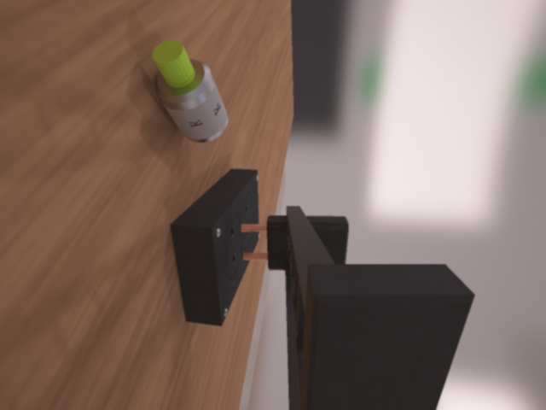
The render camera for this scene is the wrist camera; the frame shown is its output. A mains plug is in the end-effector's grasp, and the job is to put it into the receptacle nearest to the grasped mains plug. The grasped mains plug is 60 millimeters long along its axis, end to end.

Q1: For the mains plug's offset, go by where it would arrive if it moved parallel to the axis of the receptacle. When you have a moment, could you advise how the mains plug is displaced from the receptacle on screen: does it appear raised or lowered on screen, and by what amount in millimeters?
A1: Raised, 2.6 mm
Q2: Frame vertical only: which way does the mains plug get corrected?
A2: Toward the bottom
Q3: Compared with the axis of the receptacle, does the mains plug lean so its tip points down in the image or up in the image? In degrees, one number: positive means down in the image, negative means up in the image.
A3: 4
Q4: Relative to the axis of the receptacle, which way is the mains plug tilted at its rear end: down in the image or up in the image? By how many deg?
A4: 4 deg up
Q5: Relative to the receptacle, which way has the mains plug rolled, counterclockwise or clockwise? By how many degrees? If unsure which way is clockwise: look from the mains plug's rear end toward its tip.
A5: 1 deg clockwise
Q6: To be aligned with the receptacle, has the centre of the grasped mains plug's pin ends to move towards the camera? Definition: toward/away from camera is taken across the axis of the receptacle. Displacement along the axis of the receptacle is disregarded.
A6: no
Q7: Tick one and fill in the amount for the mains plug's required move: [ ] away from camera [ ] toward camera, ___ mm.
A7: Away from camera, 9.1 mm
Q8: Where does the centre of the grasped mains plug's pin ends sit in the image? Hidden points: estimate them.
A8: (241, 242)
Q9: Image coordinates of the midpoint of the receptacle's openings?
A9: (233, 245)
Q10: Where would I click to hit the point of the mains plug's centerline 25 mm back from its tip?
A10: (284, 243)
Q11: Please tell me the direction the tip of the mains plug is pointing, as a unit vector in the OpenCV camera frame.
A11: [-1.00, -0.01, 0.08]
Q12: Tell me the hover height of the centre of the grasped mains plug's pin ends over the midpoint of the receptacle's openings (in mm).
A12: 7.5
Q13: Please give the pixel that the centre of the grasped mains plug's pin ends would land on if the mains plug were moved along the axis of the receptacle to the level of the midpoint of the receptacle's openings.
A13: (229, 241)
